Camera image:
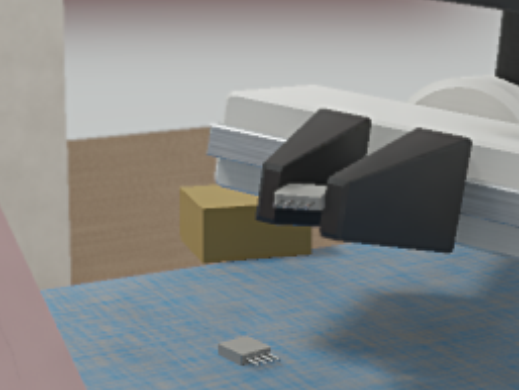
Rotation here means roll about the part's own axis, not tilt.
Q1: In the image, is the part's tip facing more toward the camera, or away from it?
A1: Toward
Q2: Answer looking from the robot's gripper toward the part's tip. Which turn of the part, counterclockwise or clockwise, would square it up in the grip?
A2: Counterclockwise
